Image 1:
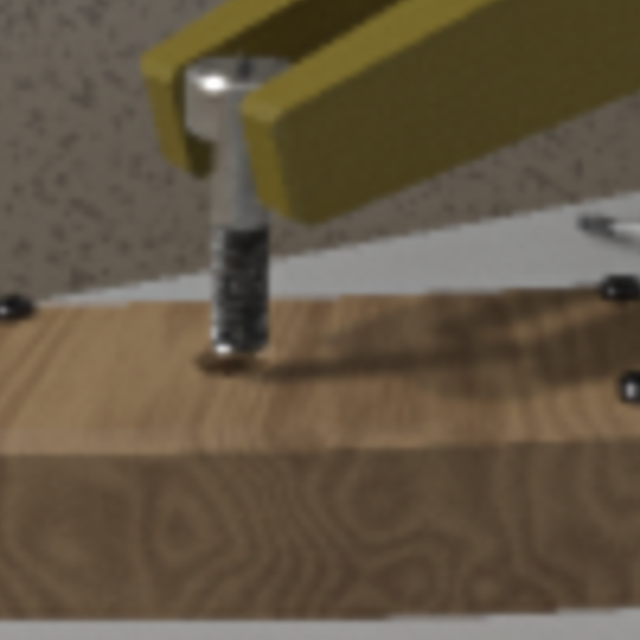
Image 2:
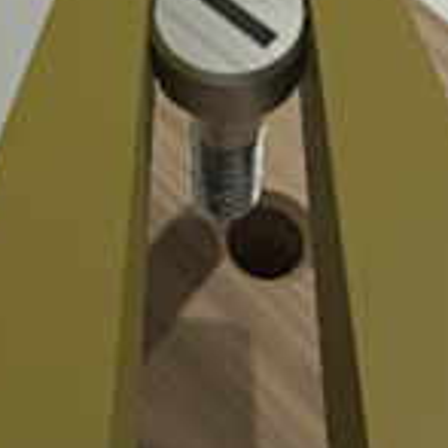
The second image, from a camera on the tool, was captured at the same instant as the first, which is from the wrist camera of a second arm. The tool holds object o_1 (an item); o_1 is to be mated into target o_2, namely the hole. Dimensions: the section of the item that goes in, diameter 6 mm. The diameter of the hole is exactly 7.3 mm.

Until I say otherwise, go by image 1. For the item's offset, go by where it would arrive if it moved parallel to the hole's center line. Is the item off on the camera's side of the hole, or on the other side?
the camera's side
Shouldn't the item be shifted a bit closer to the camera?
No
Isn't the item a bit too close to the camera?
Yes
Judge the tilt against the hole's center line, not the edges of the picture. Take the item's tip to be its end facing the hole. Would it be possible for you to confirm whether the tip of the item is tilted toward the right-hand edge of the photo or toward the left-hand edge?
It is tilted toward the left-hand edge.
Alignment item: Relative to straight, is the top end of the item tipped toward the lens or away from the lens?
The top end is tipped 3.3° toward the lens.
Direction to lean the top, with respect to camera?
Away from the camera.
